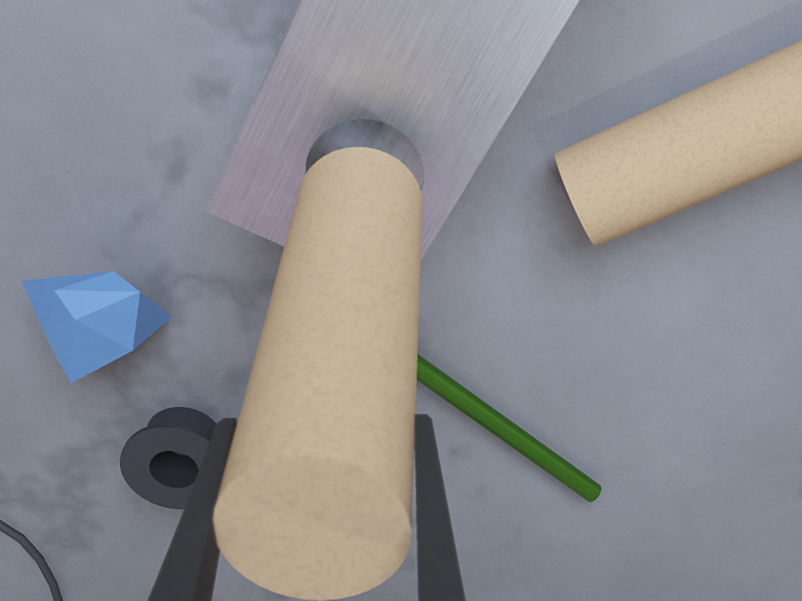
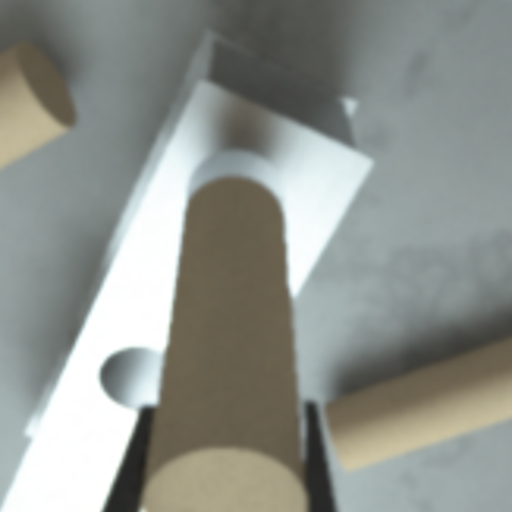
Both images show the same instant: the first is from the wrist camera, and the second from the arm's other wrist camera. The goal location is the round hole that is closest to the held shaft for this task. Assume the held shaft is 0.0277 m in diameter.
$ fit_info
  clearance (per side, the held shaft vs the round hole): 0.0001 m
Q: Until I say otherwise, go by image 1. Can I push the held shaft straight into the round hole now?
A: Yes. It's lined up and straight, so guide it straight in.
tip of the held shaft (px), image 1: x=360, y=204
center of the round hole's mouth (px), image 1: x=364, y=174
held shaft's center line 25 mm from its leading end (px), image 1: x=351, y=261
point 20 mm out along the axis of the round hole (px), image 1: x=358, y=214
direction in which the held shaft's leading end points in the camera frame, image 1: [0.03, -0.54, 0.84]
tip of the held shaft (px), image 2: x=234, y=223
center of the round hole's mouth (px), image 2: x=235, y=197
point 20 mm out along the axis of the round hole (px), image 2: x=234, y=232
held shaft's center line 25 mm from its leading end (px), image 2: x=232, y=273
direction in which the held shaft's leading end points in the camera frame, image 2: [-0.04, -0.56, 0.83]
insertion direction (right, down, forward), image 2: [-0.04, -0.56, 0.83]
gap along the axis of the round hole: 1.52 cm
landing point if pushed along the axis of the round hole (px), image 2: x=235, y=197
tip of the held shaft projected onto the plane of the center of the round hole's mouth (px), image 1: x=364, y=175
